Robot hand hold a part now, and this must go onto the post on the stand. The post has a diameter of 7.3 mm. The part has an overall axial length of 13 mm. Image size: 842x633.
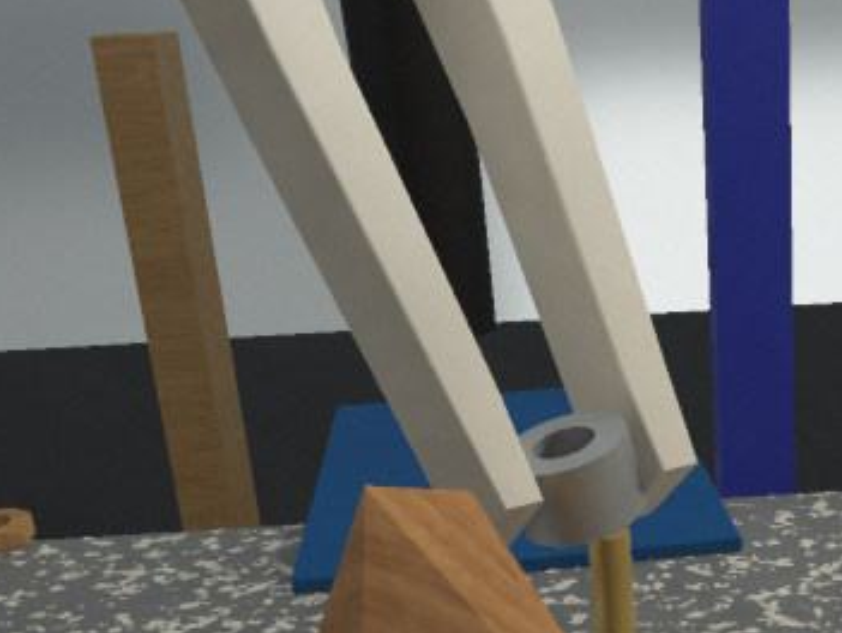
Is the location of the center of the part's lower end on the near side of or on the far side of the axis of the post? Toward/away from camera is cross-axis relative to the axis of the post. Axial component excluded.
Near side
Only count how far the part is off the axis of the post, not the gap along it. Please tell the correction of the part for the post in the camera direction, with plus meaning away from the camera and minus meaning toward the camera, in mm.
+9.1 mm
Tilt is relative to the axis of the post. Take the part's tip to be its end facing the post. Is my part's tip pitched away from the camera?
Yes.
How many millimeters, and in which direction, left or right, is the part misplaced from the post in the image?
3.6 mm, left
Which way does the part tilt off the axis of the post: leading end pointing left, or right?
Right
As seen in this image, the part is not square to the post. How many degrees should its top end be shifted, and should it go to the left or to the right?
12.1 degrees, to the right
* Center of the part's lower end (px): (586, 514)
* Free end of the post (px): (608, 531)
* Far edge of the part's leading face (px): (583, 486)
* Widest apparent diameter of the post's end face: 42 px
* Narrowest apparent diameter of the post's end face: 15 px
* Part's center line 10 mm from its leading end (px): (569, 461)
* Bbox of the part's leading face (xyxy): [525, 481, 647, 548]
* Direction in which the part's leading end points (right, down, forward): [0.25, 0.83, 0.51]
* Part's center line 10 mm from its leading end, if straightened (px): (582, 456)
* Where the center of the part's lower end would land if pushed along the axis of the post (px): (589, 551)
